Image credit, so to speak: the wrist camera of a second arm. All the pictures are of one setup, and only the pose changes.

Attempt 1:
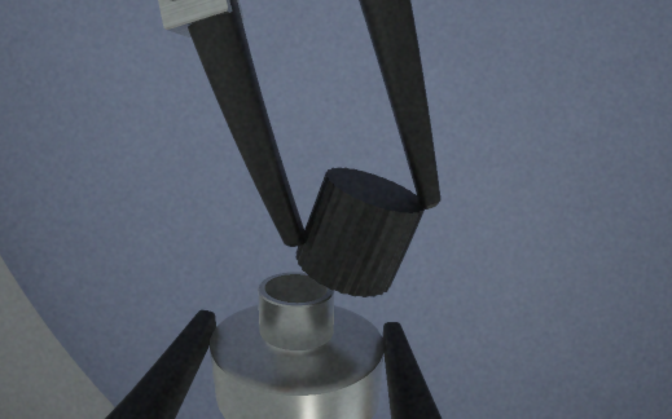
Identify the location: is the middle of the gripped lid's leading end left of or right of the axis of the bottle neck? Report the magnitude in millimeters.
12.6 mm right

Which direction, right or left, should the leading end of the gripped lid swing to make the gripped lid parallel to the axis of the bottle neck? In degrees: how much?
18 deg right

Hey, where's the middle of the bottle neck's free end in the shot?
(296, 287)

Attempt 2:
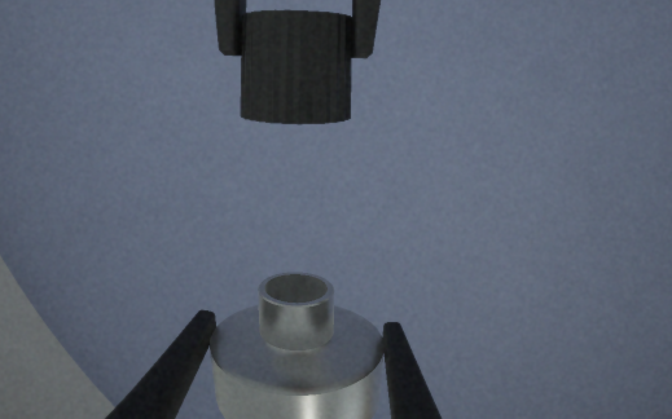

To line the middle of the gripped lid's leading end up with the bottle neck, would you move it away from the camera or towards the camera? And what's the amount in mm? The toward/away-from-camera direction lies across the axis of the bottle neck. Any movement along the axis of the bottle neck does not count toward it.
3.1 mm away

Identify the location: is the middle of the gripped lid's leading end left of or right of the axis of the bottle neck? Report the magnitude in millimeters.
0.3 mm left

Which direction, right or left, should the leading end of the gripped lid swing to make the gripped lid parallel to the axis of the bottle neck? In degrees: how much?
0 deg

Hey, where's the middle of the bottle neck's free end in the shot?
(296, 287)

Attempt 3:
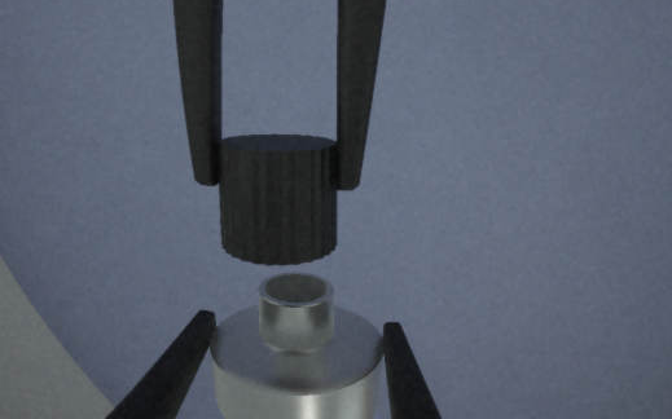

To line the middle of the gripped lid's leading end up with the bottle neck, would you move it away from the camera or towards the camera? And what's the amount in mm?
12.5 mm away

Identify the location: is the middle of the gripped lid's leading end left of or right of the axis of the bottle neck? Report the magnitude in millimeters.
4.1 mm left

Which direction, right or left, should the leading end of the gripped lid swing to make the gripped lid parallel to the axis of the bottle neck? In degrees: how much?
1 deg left

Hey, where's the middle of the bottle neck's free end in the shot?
(296, 287)

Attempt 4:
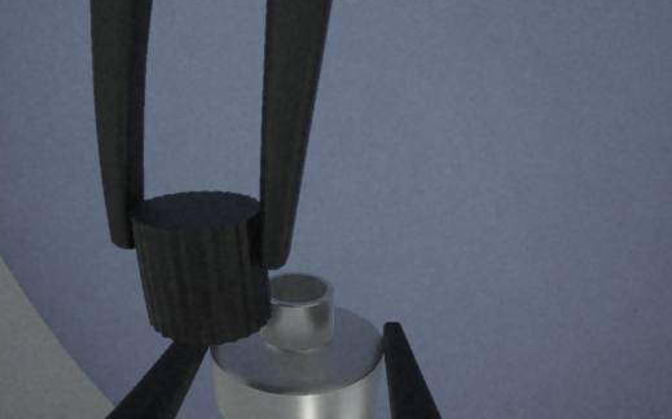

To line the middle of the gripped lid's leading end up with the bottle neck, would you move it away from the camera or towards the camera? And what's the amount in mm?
24.4 mm away

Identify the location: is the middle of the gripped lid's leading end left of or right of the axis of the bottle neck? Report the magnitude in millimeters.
20.6 mm left

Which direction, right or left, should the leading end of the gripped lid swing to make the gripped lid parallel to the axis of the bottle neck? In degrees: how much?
4 deg left

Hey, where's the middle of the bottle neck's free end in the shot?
(296, 287)

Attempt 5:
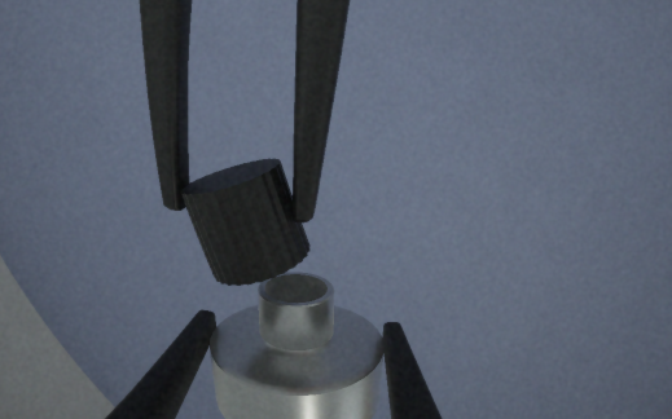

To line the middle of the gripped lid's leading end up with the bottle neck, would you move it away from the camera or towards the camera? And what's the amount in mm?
1.2 mm away

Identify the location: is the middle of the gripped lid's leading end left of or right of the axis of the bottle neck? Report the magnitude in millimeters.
8.9 mm left

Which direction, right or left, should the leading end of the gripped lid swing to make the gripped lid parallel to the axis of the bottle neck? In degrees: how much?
18 deg left

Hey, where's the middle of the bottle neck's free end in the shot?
(296, 287)

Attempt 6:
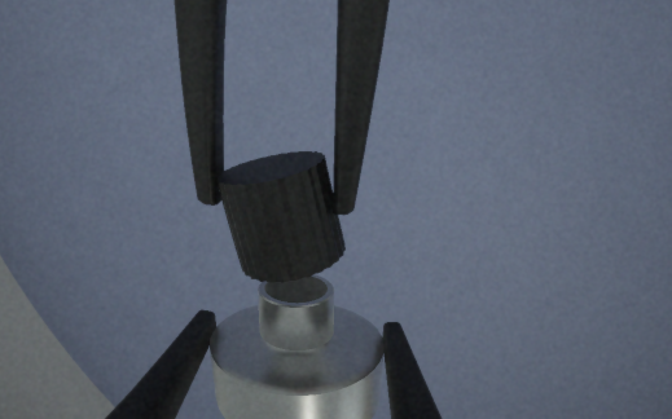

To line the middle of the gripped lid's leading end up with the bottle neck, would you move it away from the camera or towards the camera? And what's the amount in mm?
5.4 mm away

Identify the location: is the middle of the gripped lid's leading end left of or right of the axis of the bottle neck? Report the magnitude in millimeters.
0.6 mm left

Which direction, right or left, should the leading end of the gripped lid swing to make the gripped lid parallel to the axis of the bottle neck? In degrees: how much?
13 deg left

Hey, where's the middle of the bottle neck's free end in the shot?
(296, 287)

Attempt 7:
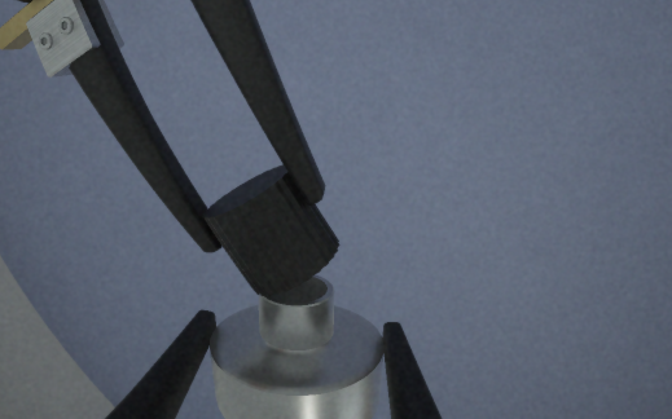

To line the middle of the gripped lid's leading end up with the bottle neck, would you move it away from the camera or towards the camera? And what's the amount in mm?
0.3 mm towards

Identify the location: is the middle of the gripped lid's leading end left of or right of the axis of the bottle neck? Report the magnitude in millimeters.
0.0 mm

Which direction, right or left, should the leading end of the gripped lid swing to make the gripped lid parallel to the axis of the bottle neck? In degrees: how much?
31 deg left

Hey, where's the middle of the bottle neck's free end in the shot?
(296, 287)

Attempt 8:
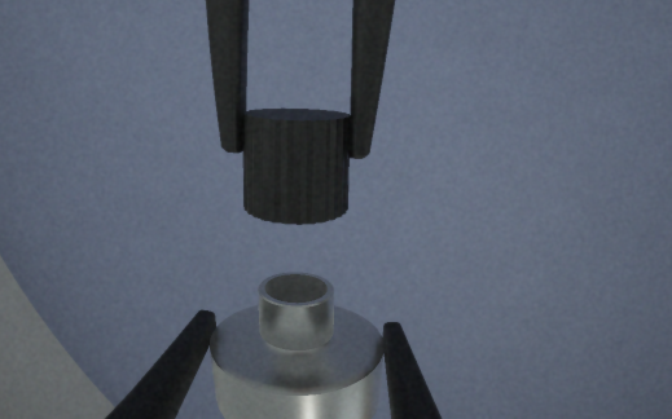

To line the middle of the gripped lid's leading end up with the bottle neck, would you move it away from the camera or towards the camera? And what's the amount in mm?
0.0 mm

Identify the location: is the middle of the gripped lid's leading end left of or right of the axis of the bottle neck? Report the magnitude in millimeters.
0.0 mm

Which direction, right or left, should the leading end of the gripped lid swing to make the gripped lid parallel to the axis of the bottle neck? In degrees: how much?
0 deg

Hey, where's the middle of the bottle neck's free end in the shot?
(296, 287)
